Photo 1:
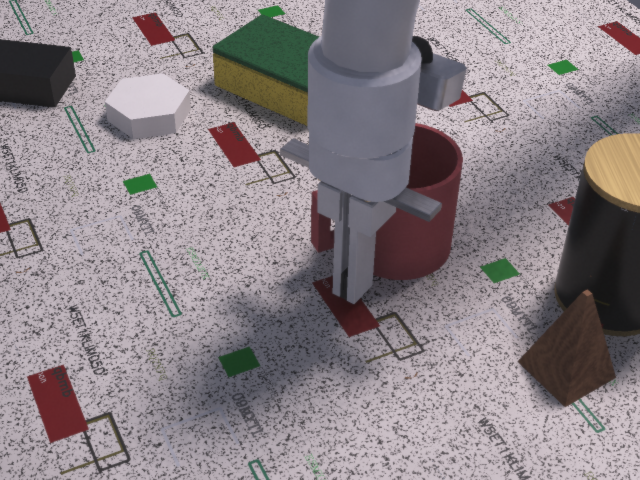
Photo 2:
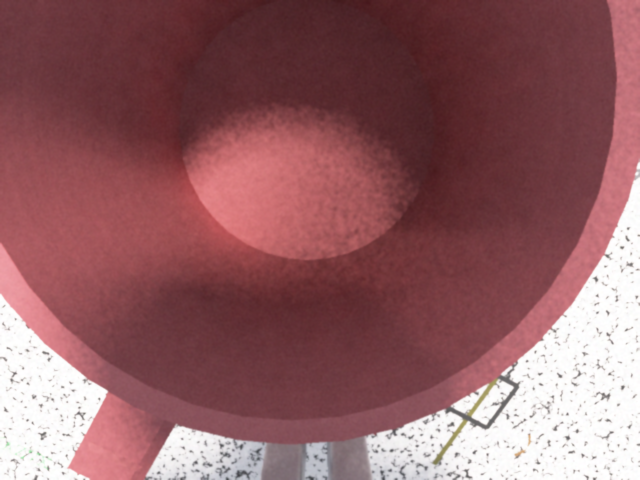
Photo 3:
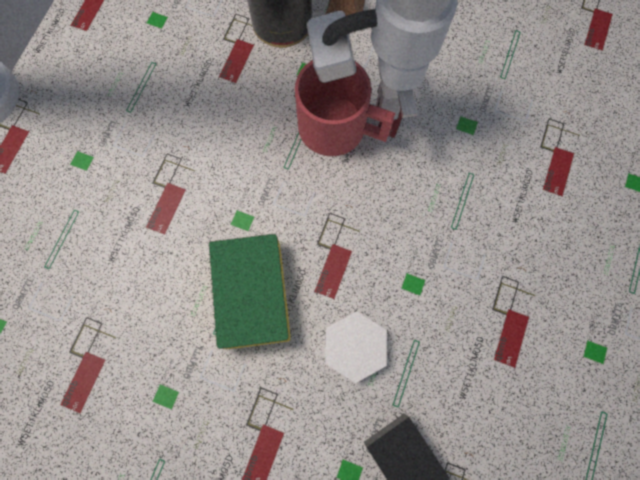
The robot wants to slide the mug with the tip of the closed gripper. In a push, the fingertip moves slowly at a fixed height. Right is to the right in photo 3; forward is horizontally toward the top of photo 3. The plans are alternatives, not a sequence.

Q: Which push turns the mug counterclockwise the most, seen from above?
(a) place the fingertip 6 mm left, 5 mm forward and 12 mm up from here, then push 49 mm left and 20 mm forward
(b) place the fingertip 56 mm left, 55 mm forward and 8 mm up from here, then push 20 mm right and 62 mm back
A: (a)
